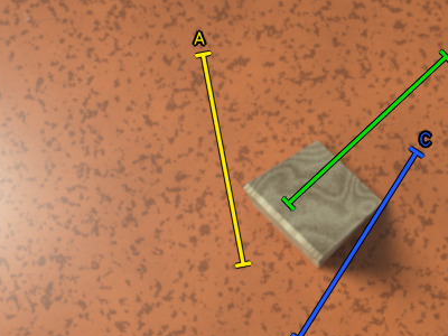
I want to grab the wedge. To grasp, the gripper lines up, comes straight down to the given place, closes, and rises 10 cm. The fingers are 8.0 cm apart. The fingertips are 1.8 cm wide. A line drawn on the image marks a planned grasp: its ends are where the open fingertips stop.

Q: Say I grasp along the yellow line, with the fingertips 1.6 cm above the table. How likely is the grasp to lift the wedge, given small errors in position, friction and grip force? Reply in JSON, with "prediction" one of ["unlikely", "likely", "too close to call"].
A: {"prediction": "unlikely"}
